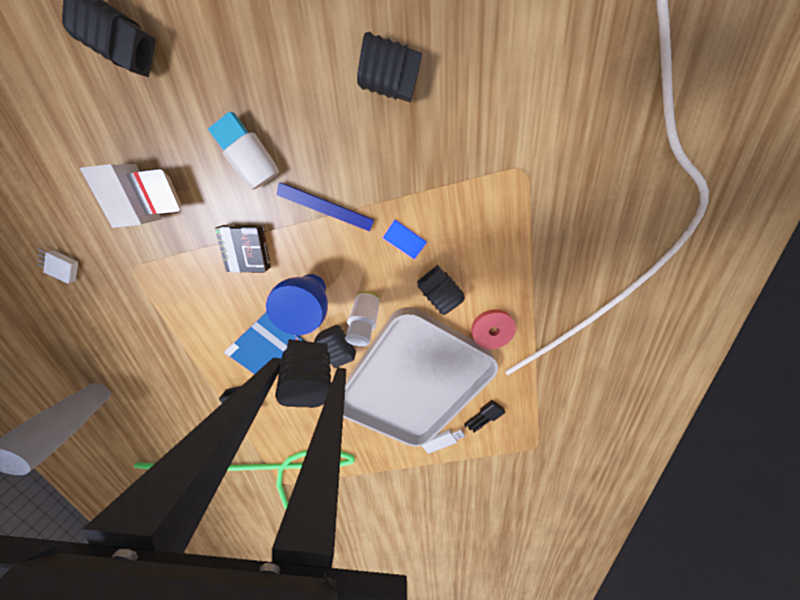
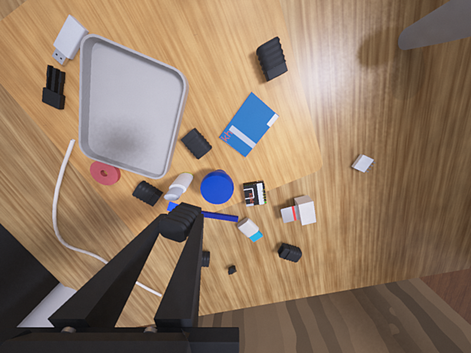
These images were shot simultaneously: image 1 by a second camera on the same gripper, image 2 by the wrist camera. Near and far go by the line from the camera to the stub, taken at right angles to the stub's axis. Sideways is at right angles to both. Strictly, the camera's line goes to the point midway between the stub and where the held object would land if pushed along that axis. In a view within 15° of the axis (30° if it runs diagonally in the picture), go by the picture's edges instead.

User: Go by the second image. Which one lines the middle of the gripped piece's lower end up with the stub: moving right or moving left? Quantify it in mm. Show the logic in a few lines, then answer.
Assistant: Leading end at [191, 210], stub at [170, 198]
Gap along the axis ≈ 20.7 mm
Pushed straight on, it lands at [195, 200]
Its miss has a component of 22.4 px right
Scale that way ≈ 0.88 px/mm
Offset = 22.4 / 0.88 = 25.5 mm
Answer: left, 25.5 mm
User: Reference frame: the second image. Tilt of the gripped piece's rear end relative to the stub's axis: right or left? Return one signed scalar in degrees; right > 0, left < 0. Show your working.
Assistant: Leading end at [191, 210]
30 mm back along its center line: [174, 228]
If it were straight, that would be at [183, 229]
The difference has a component of 8.0 px left
At about 1.14 px/mm, that's 8.0 / 1.14 = 7.0 mm
Its rear end leans asin(7.0 / 30) = 13° that way, so its leading end points right
Answer: -13
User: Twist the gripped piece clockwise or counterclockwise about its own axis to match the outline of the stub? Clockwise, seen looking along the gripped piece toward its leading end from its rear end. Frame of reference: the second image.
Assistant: counterclockwise
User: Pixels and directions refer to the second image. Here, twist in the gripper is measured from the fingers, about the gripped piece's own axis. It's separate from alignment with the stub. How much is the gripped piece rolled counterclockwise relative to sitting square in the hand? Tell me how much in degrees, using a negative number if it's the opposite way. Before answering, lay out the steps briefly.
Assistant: Across its leading end, its midline runs from [181, 207] to [201, 213]
Square in the fingers, that would run from [181, 208] to [201, 211]
So it's rolled about 9° clockwise
Answer: -9
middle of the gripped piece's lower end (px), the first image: [306, 350]
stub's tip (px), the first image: [357, 341]
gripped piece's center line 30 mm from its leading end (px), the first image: [304, 387]
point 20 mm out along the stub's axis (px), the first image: [352, 360]
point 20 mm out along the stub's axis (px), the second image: [164, 208]
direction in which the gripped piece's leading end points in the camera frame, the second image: [0.26, -0.35, 0.90]
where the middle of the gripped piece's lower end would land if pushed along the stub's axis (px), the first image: [315, 332]
